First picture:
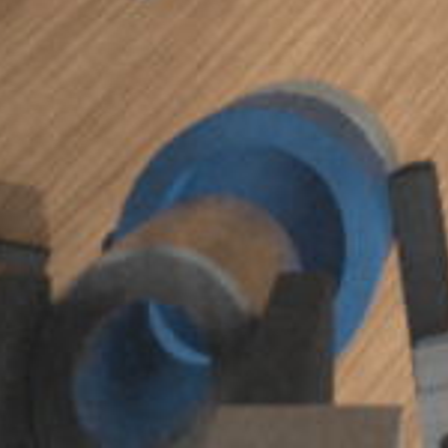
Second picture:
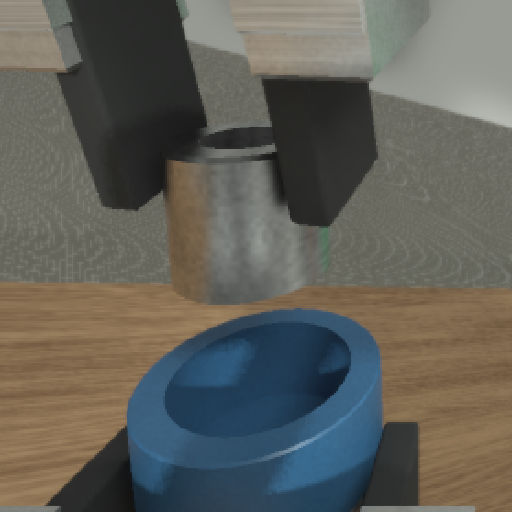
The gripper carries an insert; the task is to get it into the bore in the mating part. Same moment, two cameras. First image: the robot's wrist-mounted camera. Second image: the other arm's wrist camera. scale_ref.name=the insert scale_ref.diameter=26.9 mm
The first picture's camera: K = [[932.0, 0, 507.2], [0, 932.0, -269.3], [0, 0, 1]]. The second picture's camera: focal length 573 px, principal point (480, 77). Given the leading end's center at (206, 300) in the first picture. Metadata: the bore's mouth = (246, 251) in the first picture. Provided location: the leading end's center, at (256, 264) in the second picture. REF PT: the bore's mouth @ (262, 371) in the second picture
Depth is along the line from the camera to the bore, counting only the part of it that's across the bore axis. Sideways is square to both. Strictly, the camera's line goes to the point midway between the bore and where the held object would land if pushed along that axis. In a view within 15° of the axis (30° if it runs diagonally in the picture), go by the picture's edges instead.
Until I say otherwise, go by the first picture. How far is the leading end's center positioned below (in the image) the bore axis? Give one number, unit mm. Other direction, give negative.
0.0
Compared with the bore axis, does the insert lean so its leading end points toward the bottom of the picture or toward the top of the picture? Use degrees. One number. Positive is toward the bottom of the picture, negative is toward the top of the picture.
0
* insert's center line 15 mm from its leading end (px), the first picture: (168, 345)
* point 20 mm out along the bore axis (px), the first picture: (208, 297)
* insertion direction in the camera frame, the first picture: [-0.01, 0.22, 0.97]
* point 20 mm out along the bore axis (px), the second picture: (256, 269)
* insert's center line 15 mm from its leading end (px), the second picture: (251, 183)
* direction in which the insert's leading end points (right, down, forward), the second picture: [0.00, 0.99, 0.15]
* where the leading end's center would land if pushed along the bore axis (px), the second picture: (262, 371)
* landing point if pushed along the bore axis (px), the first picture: (246, 251)
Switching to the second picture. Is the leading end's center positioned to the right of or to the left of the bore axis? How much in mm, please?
0.0 mm
